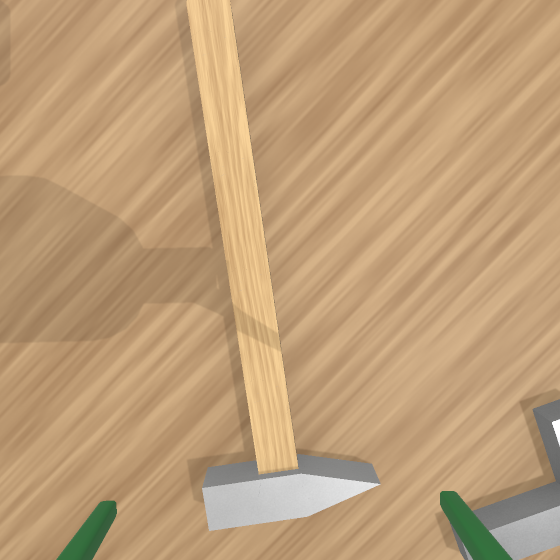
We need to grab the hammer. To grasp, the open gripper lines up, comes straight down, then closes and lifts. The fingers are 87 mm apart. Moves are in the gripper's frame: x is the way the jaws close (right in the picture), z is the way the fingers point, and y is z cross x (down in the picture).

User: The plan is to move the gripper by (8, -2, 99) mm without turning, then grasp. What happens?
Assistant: It's held firmly, and lifts cleanly.
